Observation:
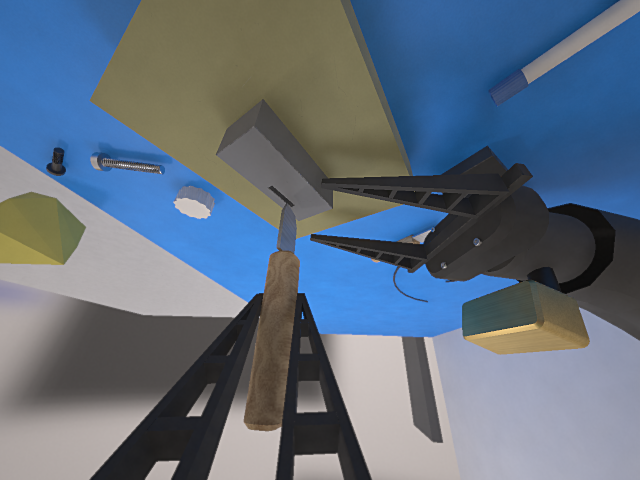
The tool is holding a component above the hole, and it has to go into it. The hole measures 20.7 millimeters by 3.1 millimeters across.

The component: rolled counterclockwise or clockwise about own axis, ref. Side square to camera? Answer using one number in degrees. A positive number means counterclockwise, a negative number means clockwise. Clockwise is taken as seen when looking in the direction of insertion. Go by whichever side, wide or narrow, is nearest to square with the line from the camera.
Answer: 26

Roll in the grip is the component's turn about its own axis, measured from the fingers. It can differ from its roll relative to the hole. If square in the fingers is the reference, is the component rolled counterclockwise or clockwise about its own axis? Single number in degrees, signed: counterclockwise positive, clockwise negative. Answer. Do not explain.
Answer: 18

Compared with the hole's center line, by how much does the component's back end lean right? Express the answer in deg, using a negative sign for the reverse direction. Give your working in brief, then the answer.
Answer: Tip at (290, 209)
50 mm back along its center line: (282, 286)
If it were straight, that would be at (280, 286)
The difference has a component of 1.7 px right
At about 1.97 px/mm, that's 1.7 / 1.97 = 0.9 mm
Its back end leans asin(0.9 / 50) = 1° that way, so its tip points left
Answer: 1

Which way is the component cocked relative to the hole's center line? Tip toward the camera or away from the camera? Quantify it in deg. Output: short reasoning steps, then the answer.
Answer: If it were straight, the component would be seen about 53° from end-on
It's seen about 52° from end-on
Its back end leans 53 - 52 = 1° toward the camera, so its tip points away from the camera
Answer: Away, 1°

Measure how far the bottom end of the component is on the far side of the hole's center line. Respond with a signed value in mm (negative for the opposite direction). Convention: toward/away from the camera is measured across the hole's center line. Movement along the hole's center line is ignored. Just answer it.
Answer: 5.6

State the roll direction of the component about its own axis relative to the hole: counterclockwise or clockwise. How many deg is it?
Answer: Clockwise, 18°
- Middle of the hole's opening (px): (282, 197)
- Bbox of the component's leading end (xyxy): [286, 203, 295, 215]
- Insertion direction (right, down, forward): [0.04, -0.86, 0.50]

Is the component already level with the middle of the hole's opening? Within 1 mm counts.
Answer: No
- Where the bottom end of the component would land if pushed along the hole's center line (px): (291, 204)
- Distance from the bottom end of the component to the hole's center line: 8.5 mm
